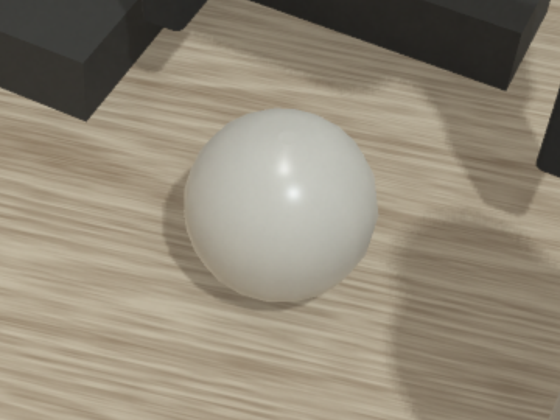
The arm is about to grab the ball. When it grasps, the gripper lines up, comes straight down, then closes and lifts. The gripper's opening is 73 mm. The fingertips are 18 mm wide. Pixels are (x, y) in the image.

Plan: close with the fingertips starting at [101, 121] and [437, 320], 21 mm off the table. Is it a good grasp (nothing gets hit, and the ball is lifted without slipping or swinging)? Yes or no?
Yes
